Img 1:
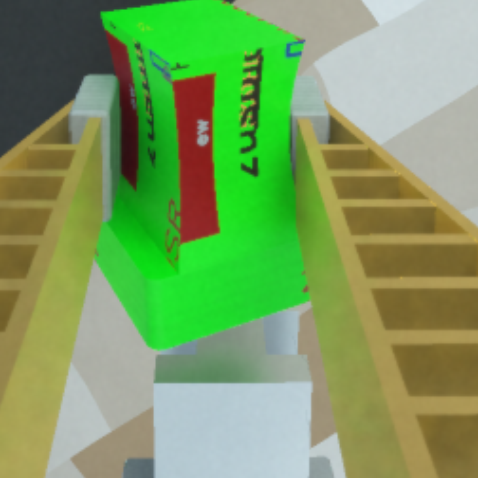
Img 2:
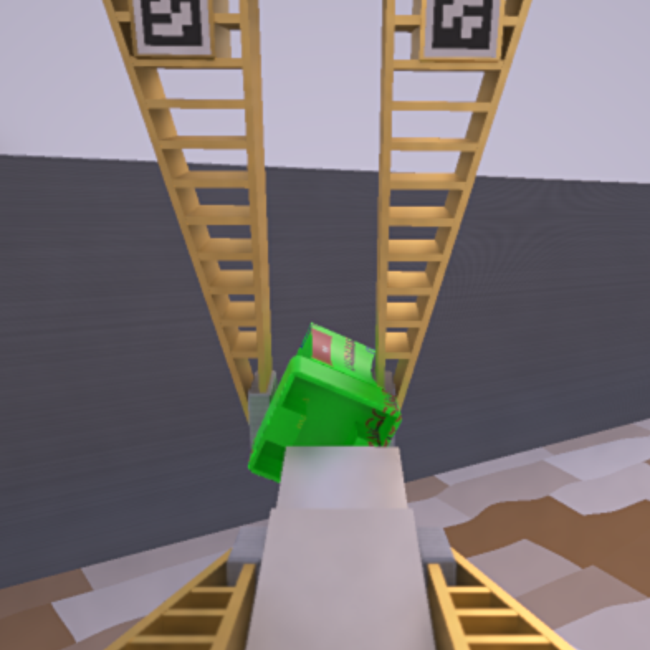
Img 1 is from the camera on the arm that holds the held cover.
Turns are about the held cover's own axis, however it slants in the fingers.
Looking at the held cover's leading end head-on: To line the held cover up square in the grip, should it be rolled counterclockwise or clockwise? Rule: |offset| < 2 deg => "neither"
counterclockwise

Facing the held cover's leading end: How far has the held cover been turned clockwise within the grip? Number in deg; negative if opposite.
25

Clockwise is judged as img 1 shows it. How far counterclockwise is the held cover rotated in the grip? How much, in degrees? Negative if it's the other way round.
25

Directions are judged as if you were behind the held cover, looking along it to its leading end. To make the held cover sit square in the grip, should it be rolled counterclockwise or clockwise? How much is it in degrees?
25 deg clockwise
